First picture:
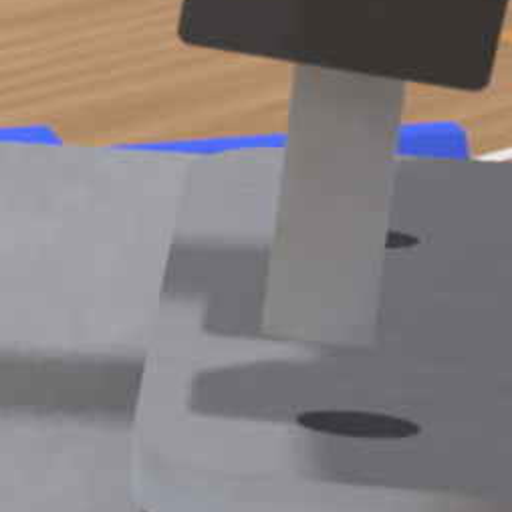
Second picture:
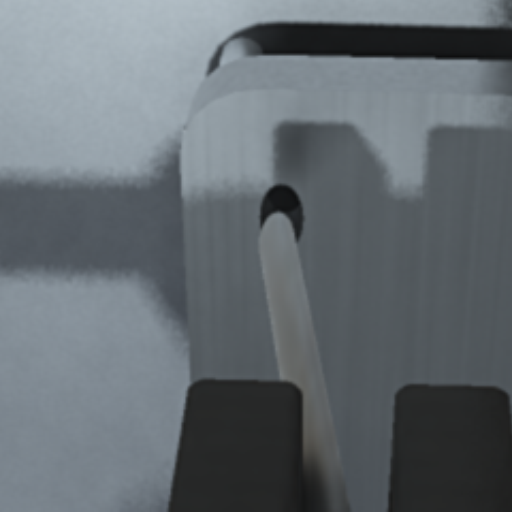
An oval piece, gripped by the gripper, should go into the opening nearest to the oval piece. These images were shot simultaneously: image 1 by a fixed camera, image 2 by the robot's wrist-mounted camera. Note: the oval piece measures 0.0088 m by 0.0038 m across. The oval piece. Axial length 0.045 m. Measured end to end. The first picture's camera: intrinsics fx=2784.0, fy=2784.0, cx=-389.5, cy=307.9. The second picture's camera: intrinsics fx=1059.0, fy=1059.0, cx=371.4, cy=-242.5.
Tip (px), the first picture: (316, 337)
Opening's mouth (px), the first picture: (358, 424)
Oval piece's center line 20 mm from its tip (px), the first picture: (347, 94)
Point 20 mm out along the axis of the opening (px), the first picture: (378, 196)
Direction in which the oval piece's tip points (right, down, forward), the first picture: [-0.08, 0.98, 0.18]
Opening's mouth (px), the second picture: (281, 218)
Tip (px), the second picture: (276, 243)
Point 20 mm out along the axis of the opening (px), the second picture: (264, 375)
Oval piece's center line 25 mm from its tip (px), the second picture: (319, 476)
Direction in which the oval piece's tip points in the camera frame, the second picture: [-0.23, -0.39, 0.89]
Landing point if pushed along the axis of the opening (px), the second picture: (282, 192)
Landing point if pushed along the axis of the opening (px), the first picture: (310, 419)
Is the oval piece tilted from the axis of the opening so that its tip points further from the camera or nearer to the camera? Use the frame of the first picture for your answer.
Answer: Nearer
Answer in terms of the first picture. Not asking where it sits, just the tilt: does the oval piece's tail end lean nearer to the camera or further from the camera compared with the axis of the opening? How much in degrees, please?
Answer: Further, 13°
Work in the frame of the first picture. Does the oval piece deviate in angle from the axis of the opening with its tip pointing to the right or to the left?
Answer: Left
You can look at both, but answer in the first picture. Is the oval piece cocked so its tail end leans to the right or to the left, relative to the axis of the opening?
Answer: Right
